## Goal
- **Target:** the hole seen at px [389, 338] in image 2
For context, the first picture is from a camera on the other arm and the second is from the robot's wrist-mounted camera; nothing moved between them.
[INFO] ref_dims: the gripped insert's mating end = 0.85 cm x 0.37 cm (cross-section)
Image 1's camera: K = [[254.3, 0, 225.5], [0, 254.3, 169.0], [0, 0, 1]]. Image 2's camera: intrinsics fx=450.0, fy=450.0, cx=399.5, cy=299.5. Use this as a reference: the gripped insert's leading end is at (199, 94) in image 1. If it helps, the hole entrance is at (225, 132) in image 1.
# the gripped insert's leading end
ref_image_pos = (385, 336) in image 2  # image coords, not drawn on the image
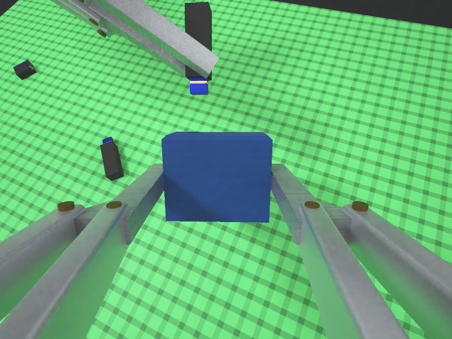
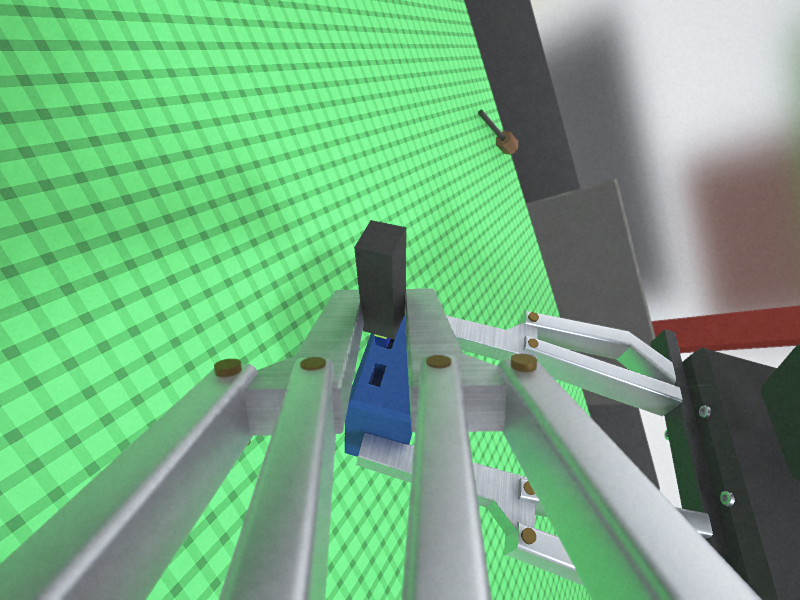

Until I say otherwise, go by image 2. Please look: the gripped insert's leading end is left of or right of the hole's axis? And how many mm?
Left, 1.2 mm
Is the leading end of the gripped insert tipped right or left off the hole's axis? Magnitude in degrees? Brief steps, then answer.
Leading end at (385, 336)
30 mm back along its center line: (382, 267)
If it were straight, that would be at (394, 270)
The difference has a component of 12.0 px left
At about 3.77 px/mm, that's 12.0 / 3.77 = 3.2 mm
Its rear end leans asin(3.2 / 30) = 6° that way, so its leading end points right
=> Right, 6 degrees
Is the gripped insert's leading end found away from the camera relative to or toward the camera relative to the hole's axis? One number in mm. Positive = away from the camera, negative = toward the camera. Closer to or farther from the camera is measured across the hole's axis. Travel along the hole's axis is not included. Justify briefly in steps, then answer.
Image 2: leading end at (385, 336), hole at (389, 338)
Image 1: leading end at (199, 94), hole at (225, 132)
Let g be the gap along the axis, d the offset away from image 2's camera, and s the offset to the right in image 2
s ≈ -1.2 mm
In image 2 it looks 0.5 mm out along the axis: 0.58 g + 0.81 d = 0.5
In image 1 it looks 19.1 mm out along the axis: 1.0 g + 0.01 d - 0.08 s = 19.1
Solving: g = 19.1 mm, d = -13.1 mm
=> -13.1
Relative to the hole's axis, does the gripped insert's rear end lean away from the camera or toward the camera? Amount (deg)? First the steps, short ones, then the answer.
If it were straight, the gripped insert would be seen about 36° from end-on
It's seen about 38° from end-on
Its rear end leans 38 - 36 = 2° away from the camera, so its leading end points toward the camera
=> Away, 2 degrees
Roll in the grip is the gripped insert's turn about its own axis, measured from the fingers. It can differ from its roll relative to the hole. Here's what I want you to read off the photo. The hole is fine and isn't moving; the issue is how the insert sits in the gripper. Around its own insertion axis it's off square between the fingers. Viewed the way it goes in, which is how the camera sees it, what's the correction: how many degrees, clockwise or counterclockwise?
19 degrees counterclockwise
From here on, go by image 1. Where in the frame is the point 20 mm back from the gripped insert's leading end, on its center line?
(198, 52)
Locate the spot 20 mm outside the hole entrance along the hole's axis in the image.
(225, 92)
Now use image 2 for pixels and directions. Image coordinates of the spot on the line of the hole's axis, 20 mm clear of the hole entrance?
(393, 303)
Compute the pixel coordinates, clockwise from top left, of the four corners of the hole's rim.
(386, 328), (397, 330), (391, 349), (380, 346)
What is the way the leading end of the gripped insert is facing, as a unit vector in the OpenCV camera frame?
[0.01, 0.67, 0.74]
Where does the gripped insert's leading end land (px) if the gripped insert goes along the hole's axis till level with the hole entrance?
(381, 368)
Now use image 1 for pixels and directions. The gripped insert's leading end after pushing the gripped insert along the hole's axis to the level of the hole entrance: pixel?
(199, 132)
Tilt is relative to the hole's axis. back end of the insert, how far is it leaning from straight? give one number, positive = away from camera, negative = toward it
+6°
